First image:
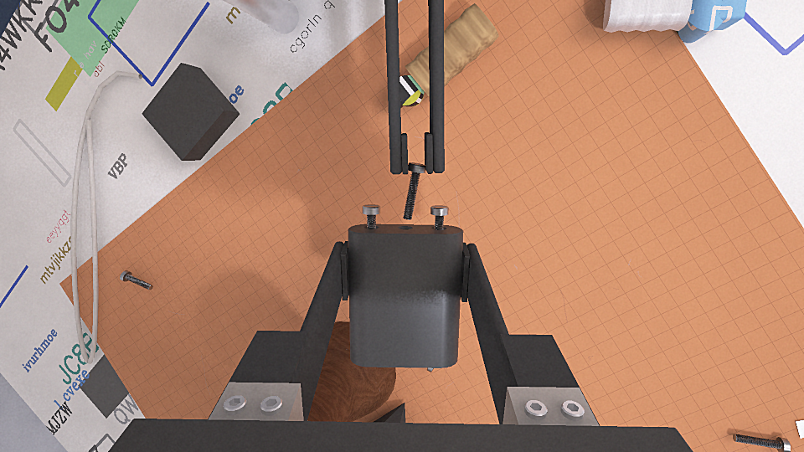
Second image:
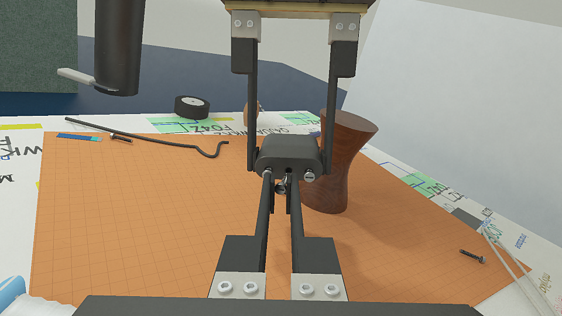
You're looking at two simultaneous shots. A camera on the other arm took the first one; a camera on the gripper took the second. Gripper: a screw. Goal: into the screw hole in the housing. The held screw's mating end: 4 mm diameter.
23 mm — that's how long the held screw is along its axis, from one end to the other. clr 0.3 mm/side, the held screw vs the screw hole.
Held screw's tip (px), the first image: (407, 218)
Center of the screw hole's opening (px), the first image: (405, 227)
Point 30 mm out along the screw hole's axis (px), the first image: (406, 155)
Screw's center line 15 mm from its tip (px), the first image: (413, 184)
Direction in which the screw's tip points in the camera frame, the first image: [-0.18, 0.95, 0.24]
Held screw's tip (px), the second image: (287, 175)
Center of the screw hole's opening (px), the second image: (288, 171)
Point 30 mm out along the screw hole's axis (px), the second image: (287, 190)
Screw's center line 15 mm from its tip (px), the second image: (282, 184)
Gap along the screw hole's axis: 3.5 mm
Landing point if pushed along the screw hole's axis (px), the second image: (287, 173)
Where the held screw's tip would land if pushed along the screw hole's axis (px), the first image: (407, 226)
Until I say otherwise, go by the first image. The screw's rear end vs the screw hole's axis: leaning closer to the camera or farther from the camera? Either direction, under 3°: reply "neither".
neither
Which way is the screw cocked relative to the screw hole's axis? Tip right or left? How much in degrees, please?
10° left
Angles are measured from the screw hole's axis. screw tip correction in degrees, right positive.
10
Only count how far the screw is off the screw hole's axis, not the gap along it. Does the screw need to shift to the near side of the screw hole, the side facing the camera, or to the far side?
near
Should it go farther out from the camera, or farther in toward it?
Farther in toward the camera, 1.9 mm.
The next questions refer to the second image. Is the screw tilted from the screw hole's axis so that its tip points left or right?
Right
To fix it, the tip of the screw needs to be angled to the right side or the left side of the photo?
It needs to be angled to the left side.
